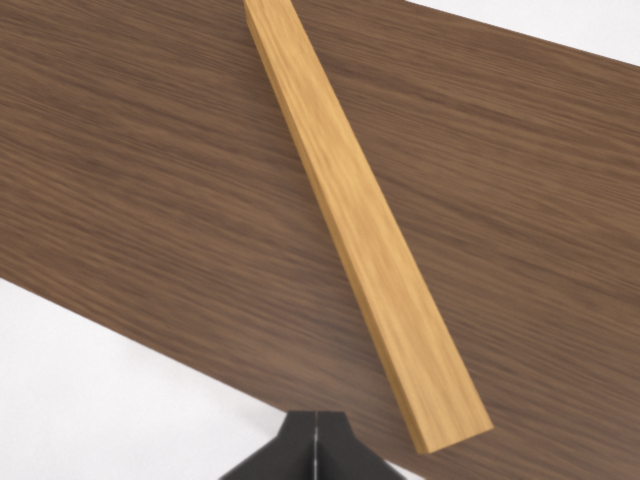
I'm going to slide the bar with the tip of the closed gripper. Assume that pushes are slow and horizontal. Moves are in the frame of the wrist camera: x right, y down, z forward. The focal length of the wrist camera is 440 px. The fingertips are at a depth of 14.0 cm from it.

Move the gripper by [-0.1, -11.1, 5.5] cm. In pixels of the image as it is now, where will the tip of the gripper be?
[314, 136]

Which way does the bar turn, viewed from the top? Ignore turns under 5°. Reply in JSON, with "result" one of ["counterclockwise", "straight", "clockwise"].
{"result": "straight"}
